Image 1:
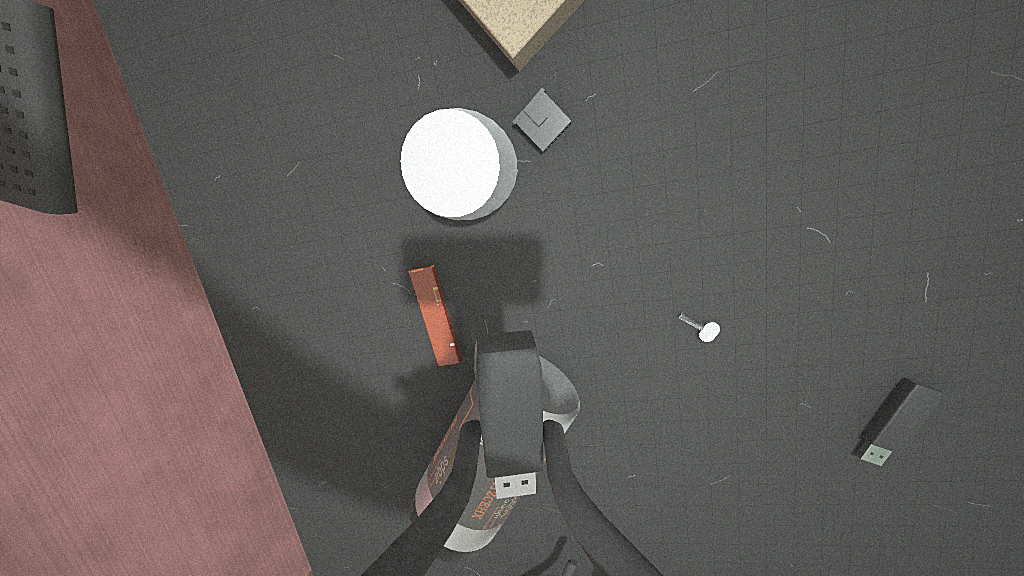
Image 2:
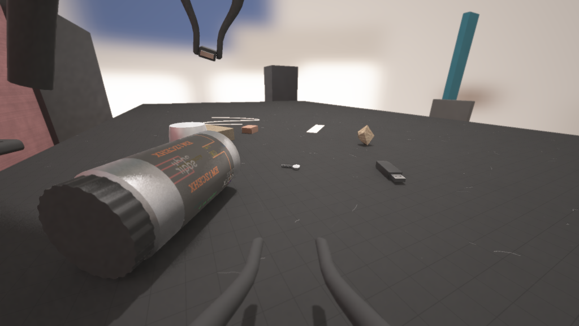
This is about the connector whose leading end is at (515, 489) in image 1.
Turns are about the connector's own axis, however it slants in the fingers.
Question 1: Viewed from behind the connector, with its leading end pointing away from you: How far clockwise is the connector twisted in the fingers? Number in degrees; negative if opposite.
-6
